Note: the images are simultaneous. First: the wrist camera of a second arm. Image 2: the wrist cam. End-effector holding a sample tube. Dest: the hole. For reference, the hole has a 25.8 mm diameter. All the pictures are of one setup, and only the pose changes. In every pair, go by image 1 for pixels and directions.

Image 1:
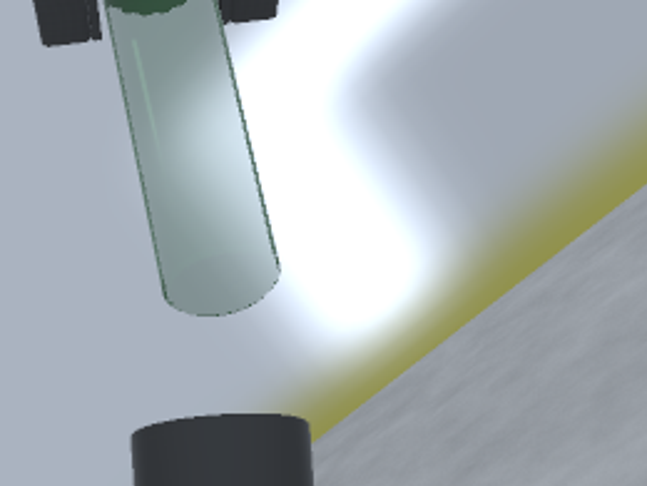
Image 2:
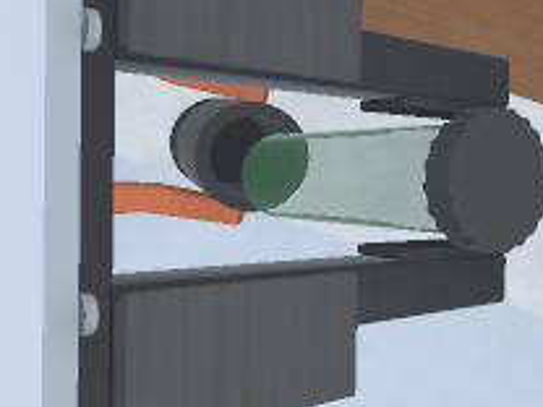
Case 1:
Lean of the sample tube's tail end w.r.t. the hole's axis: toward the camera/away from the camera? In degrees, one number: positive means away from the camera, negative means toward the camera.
14

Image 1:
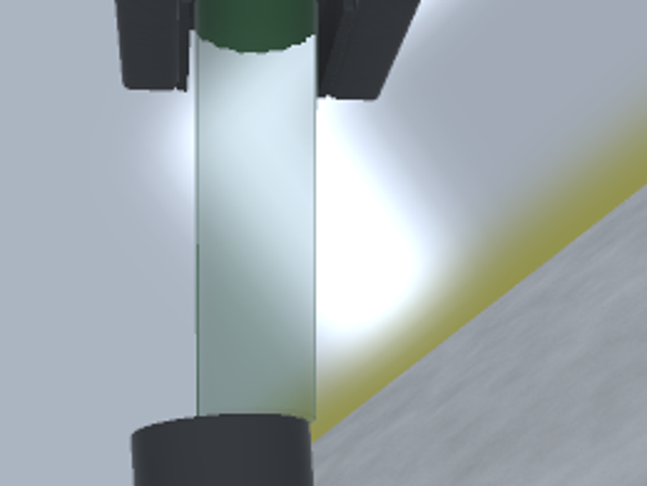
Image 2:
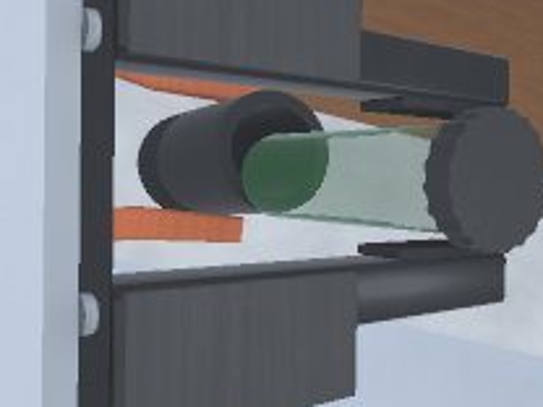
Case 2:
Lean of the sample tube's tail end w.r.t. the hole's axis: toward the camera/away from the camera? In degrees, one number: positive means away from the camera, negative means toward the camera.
1

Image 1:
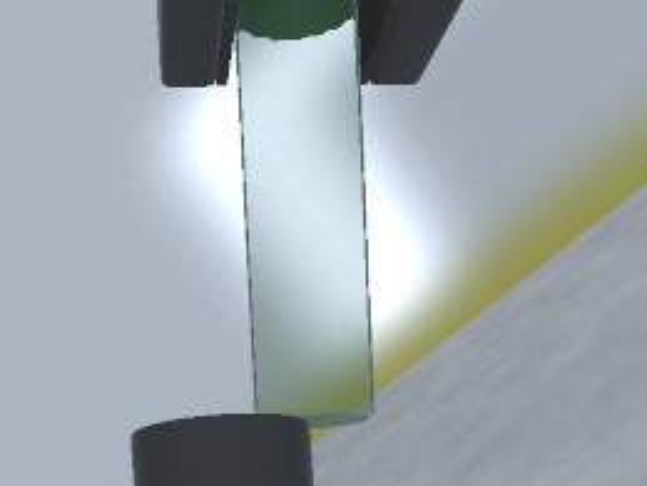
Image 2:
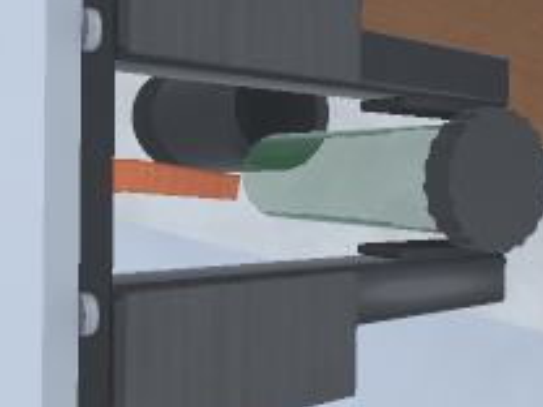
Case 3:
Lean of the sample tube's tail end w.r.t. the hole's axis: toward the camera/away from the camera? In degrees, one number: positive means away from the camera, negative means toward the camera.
-2

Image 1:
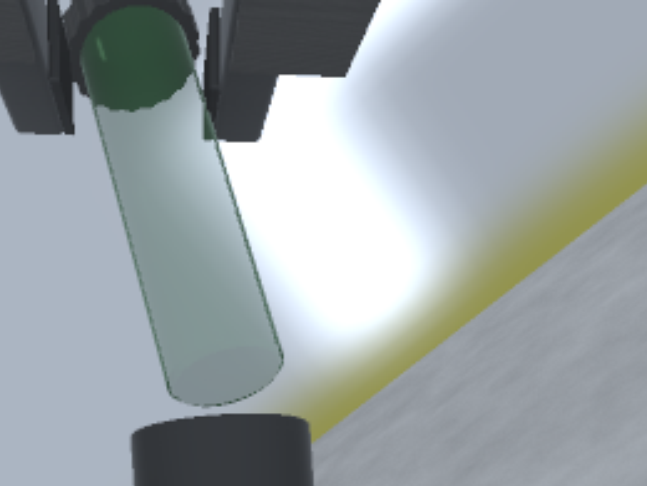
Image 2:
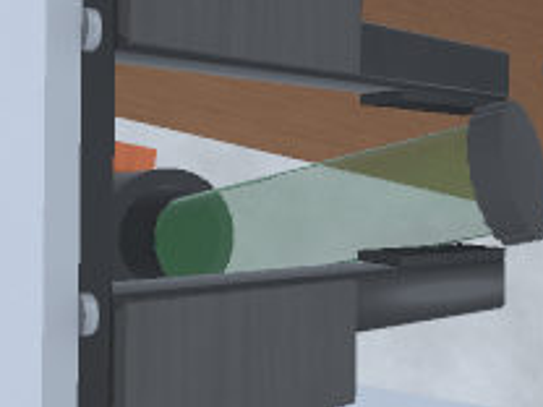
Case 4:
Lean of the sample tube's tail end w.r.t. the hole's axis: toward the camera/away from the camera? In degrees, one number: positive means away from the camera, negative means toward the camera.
17
